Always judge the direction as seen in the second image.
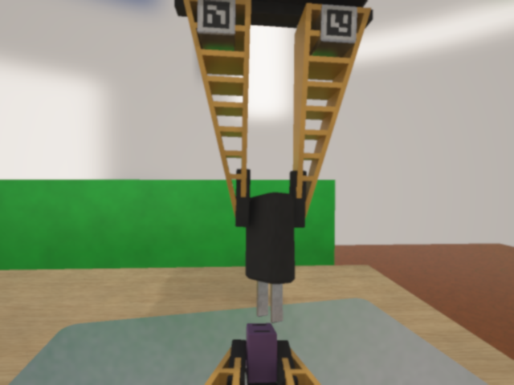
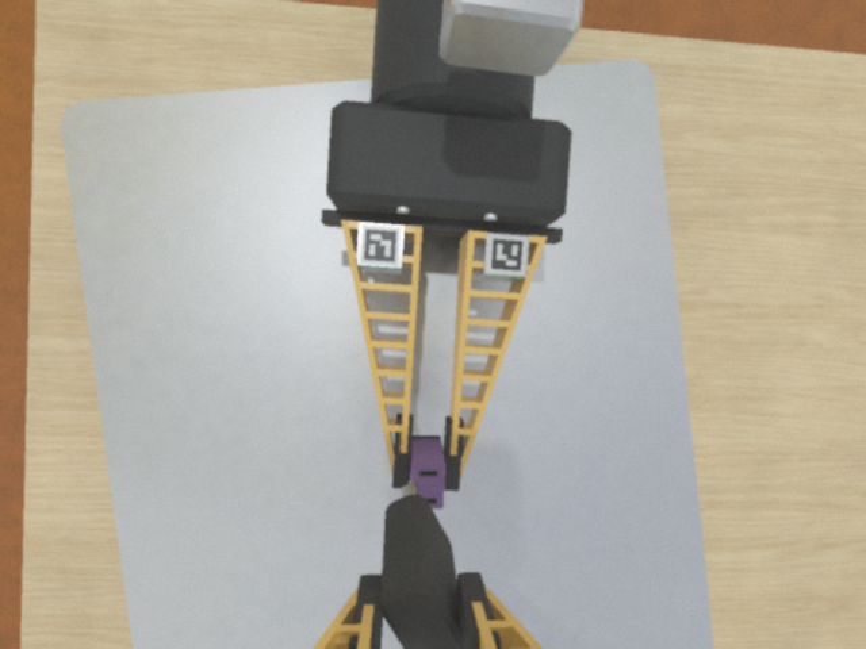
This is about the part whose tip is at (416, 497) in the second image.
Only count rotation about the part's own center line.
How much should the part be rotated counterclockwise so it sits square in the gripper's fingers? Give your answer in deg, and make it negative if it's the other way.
-27
